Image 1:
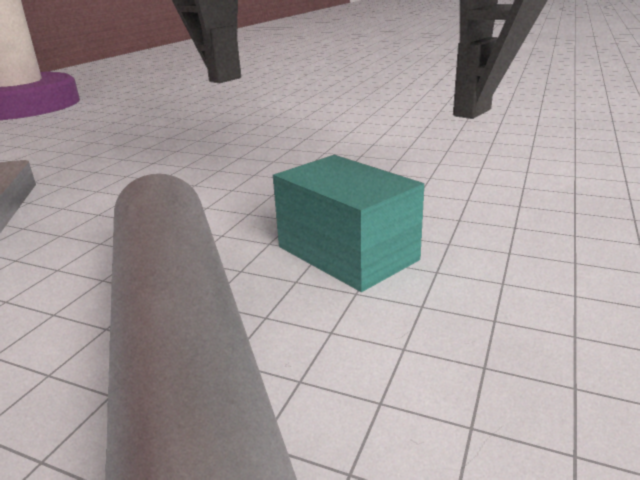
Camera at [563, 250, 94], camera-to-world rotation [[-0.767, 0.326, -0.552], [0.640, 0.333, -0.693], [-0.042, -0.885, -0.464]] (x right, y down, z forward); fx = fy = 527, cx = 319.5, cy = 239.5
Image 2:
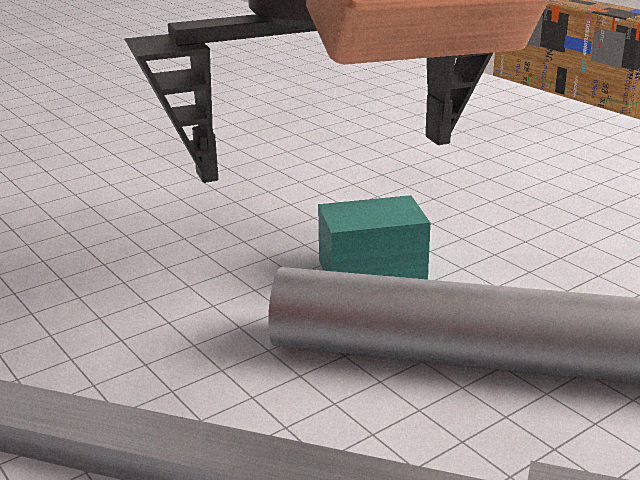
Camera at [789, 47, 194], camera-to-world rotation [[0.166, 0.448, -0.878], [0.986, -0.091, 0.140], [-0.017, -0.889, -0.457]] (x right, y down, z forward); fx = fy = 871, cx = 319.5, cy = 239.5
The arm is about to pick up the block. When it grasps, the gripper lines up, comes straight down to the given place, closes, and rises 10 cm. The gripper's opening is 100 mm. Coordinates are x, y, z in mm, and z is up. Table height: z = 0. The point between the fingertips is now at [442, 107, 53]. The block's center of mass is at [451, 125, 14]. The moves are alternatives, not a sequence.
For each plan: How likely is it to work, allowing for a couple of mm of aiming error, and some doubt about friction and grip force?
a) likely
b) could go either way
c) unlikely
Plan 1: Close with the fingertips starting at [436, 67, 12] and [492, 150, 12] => c
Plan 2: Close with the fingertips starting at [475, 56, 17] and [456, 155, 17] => b
